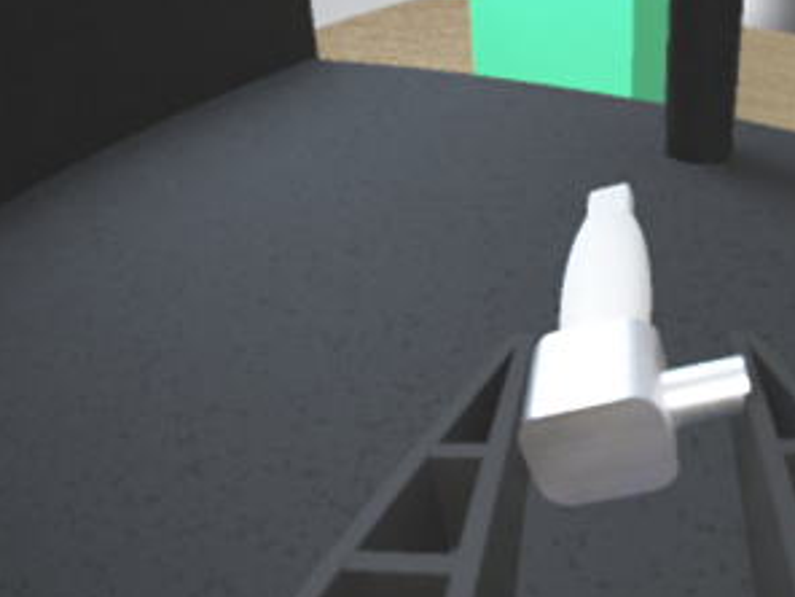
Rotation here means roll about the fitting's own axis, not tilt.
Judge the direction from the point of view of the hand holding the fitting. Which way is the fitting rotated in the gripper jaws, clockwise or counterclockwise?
Counterclockwise
